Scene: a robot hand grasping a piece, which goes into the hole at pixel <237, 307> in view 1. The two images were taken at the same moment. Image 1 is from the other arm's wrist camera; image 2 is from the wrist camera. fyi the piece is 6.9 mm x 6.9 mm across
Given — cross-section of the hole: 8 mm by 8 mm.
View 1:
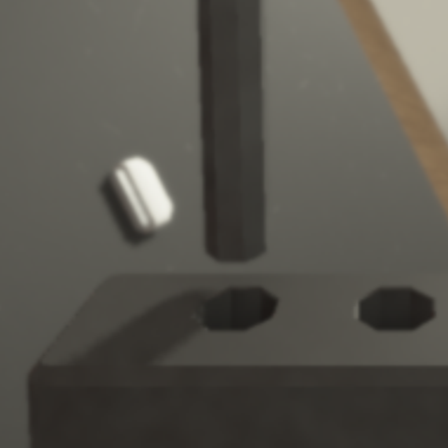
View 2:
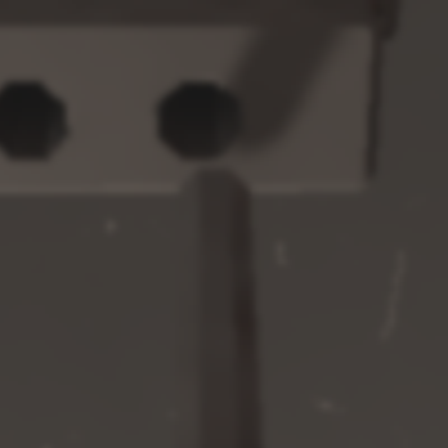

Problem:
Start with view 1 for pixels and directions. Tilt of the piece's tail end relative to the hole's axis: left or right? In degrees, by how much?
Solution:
1 deg left
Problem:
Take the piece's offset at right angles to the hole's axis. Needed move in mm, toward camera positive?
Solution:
7 mm
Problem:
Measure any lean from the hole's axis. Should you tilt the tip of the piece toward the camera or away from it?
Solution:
toward
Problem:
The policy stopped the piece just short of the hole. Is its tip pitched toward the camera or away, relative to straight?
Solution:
Its tip is pitched away from the camera.
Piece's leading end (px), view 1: (238, 248)
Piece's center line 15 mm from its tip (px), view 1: (234, 122)
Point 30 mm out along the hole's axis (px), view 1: (232, 26)
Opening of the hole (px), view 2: (199, 120)
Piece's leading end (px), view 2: (214, 199)
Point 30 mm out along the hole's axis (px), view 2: (199, 276)
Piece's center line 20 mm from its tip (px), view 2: (215, 296)
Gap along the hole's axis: 3 mm
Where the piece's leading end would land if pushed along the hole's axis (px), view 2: (214, 185)
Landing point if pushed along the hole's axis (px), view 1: (238, 274)
